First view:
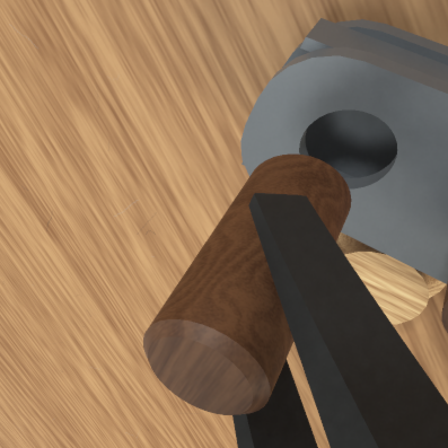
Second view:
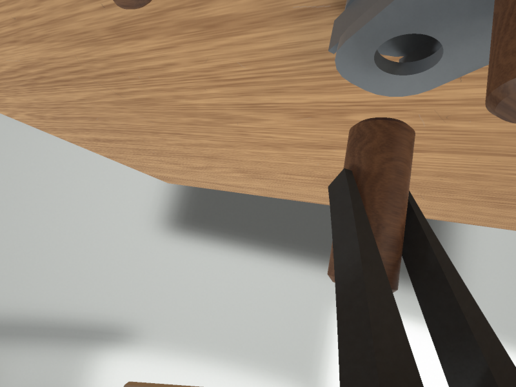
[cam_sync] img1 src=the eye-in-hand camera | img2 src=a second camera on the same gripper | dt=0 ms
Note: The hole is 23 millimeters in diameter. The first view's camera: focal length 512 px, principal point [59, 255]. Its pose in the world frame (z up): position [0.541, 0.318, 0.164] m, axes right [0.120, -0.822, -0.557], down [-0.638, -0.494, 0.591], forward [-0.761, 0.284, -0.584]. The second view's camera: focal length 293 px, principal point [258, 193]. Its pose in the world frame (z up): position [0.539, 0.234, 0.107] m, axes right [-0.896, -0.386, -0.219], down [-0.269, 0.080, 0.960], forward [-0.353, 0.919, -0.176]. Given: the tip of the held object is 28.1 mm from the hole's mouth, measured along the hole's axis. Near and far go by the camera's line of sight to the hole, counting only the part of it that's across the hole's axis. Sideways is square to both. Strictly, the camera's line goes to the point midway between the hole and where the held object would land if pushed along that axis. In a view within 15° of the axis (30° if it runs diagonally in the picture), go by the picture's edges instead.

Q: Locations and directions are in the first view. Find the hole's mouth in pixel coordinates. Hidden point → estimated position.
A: [345, 151]
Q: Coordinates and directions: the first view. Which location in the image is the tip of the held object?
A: [298, 192]
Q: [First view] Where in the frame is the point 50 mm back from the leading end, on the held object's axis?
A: [214, 345]
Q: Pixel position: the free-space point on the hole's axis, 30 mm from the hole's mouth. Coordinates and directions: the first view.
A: [315, 213]
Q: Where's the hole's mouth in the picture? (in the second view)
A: [406, 56]
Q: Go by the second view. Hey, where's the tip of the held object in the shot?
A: [381, 128]
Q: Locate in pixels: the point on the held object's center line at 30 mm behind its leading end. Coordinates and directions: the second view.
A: [370, 208]
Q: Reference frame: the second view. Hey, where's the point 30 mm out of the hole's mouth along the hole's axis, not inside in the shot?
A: [395, 131]
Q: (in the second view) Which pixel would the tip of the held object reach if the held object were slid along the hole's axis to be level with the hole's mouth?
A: [392, 61]
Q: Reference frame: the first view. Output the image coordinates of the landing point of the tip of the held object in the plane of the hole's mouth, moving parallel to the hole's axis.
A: [329, 137]
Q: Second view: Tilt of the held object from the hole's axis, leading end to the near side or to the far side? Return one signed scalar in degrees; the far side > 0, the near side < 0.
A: -1
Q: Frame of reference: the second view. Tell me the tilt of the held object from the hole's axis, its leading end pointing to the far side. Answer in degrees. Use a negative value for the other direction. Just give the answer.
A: -1
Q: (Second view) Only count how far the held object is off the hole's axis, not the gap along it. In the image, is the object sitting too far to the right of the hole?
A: No
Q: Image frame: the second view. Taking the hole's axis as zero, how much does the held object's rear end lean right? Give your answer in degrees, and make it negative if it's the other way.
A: 1
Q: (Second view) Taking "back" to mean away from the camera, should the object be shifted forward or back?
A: forward
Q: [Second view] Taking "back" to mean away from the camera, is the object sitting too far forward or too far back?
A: too far back
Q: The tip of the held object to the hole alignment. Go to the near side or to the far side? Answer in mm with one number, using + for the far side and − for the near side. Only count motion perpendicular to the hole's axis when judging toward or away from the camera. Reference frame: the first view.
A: 2.1
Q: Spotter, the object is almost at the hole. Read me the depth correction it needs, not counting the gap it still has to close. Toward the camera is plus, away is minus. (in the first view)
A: -2.1 mm
